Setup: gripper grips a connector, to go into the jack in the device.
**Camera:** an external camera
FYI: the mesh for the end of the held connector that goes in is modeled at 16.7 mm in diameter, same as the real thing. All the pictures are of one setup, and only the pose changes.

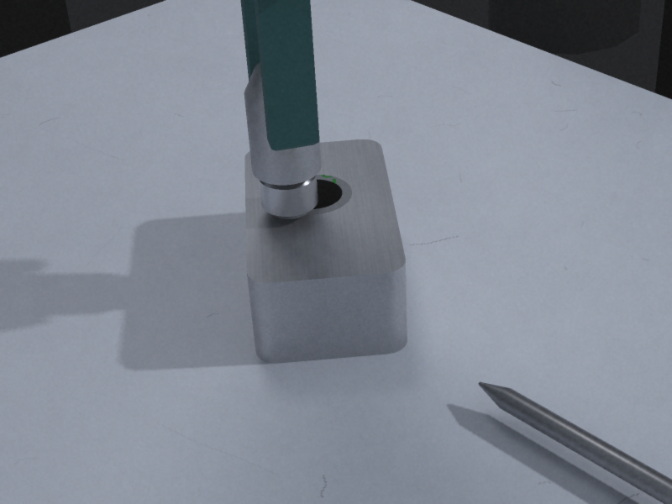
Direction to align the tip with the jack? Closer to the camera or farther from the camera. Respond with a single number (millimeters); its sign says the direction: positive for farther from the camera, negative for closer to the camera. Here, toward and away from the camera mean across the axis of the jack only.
9.1

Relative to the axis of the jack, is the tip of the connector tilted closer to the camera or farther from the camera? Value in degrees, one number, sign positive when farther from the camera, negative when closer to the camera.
0
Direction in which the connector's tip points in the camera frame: [0.05, 0.83, 0.56]

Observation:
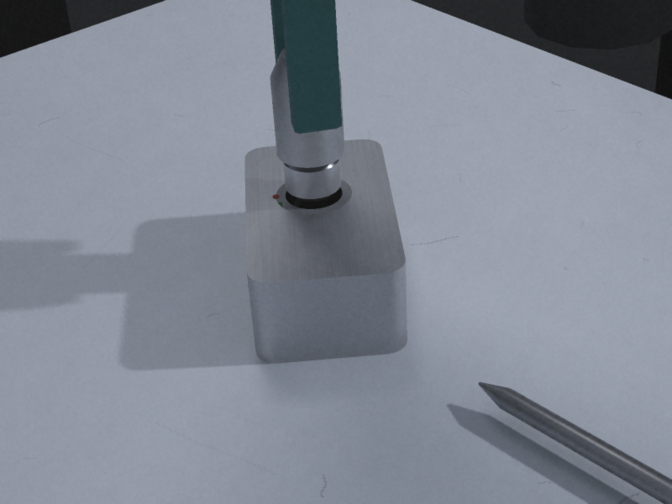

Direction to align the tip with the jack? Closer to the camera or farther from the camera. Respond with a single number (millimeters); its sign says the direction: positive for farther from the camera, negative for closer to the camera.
0.0

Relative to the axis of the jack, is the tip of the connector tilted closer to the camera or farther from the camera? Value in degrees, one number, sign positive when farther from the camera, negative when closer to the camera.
0
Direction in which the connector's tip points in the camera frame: [0.05, 0.83, 0.56]

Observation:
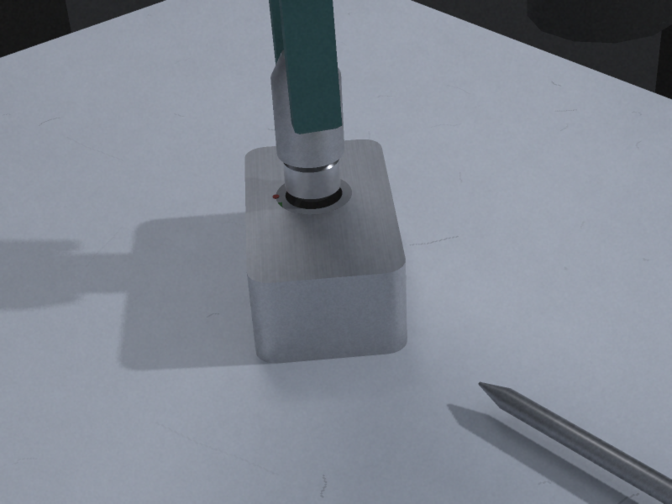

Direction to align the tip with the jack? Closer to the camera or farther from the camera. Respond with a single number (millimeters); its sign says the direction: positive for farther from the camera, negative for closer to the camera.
-0.1

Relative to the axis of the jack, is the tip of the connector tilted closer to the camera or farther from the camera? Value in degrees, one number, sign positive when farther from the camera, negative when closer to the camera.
0
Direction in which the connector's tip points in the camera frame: [0.04, 0.83, 0.56]

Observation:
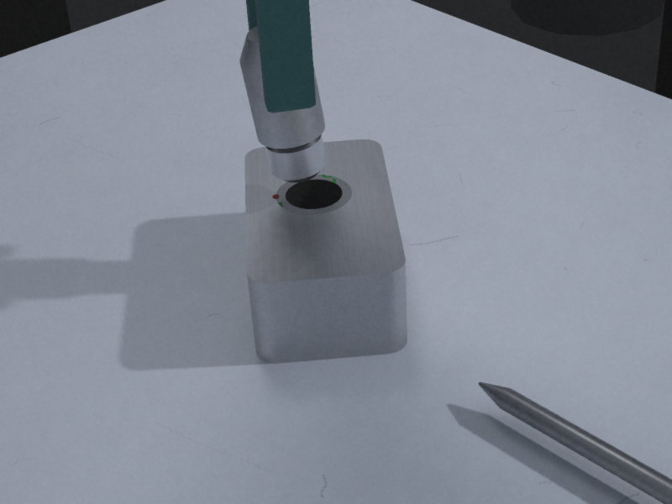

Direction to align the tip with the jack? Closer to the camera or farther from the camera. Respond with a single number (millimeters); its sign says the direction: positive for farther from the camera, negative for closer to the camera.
1.5

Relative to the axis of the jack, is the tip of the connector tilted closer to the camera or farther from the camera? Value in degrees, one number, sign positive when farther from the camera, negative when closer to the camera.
0
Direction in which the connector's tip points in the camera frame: [0.17, 0.81, 0.56]

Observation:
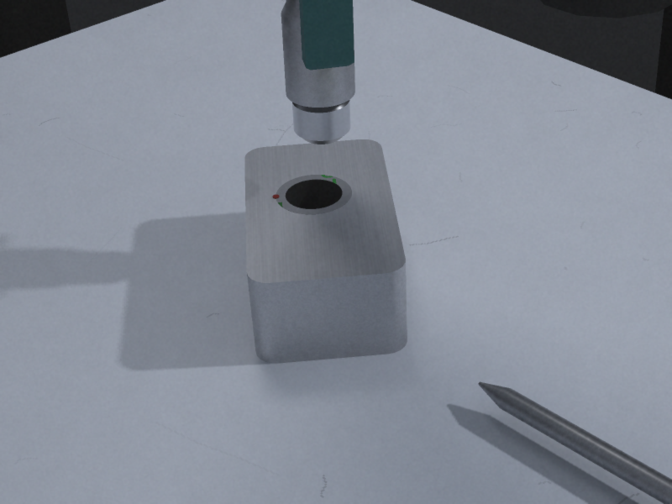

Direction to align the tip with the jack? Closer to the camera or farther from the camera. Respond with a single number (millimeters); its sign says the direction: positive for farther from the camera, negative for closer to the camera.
-2.5

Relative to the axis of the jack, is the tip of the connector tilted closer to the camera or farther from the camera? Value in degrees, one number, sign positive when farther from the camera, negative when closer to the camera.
0
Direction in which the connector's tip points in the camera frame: [0.03, 0.83, 0.55]

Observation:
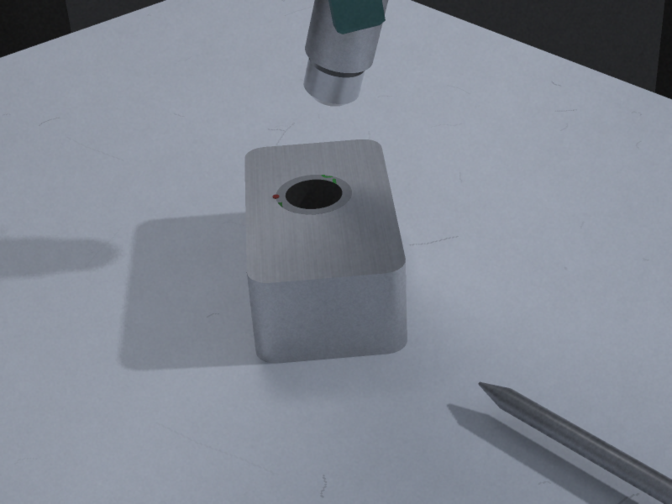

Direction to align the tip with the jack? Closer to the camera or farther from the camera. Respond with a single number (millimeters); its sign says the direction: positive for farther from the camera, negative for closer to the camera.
-9.1

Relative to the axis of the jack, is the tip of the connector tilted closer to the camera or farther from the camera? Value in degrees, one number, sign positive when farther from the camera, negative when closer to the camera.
6
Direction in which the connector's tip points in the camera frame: [-0.19, 0.76, 0.62]

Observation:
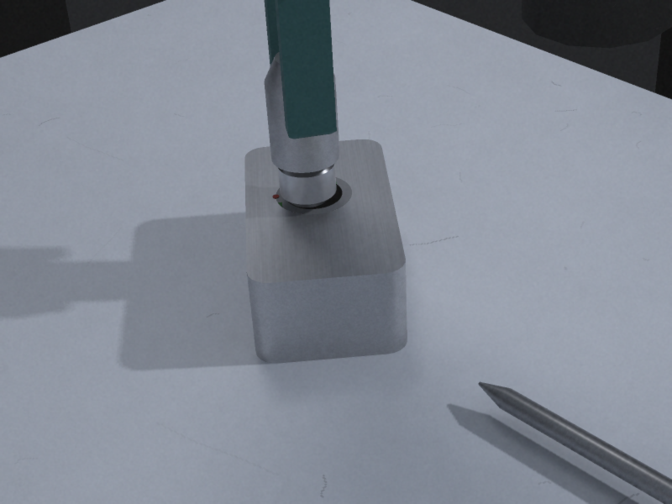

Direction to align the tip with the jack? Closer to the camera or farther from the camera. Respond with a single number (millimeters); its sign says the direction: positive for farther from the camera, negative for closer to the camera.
3.8

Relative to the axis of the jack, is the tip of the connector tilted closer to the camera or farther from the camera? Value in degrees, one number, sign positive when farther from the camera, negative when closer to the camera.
-1
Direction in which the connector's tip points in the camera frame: [0.05, 0.83, 0.55]

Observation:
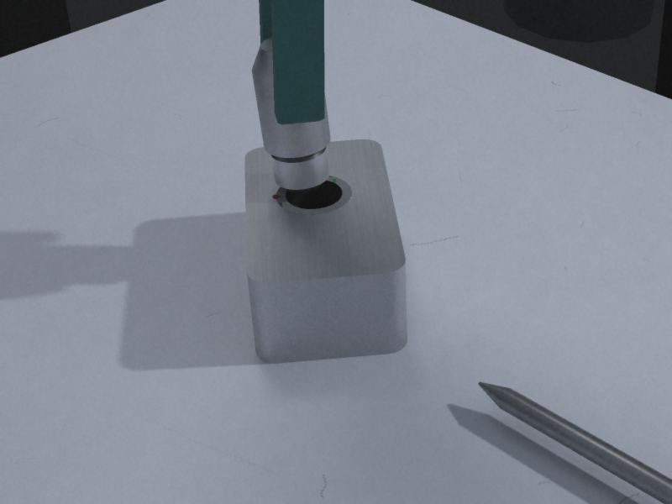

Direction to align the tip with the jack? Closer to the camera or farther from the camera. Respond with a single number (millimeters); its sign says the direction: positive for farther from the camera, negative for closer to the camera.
-4.1

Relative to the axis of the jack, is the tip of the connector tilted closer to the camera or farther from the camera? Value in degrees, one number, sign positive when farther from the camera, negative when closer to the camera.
-2
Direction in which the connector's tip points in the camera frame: [0.11, 0.84, 0.52]
